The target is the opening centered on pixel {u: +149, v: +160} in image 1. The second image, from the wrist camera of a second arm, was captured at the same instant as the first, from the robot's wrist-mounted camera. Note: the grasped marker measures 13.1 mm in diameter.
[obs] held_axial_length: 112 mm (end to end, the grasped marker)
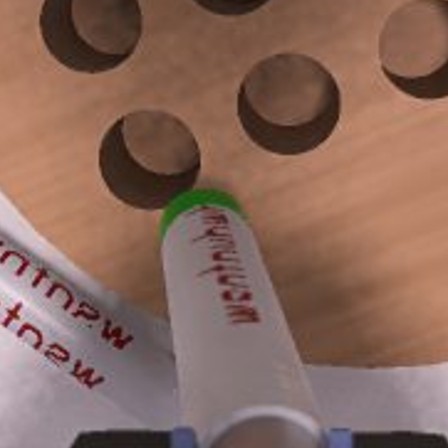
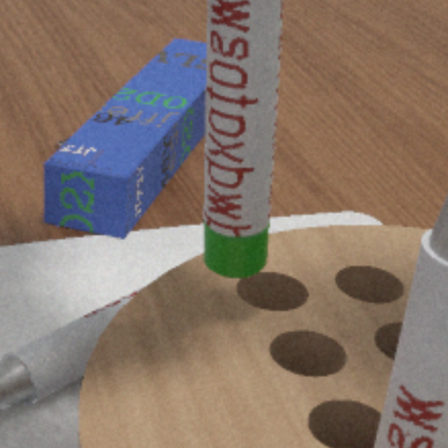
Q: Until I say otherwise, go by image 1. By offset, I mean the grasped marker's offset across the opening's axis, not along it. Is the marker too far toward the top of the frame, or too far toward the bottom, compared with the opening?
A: Too far toward the bottom
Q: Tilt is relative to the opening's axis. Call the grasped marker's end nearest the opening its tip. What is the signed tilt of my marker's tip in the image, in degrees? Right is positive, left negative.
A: -7°
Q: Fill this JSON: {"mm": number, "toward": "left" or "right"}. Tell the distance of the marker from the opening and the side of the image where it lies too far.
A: {"mm": 9.0, "toward": "right"}
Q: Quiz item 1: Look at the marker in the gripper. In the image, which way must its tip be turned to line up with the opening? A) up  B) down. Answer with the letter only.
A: B
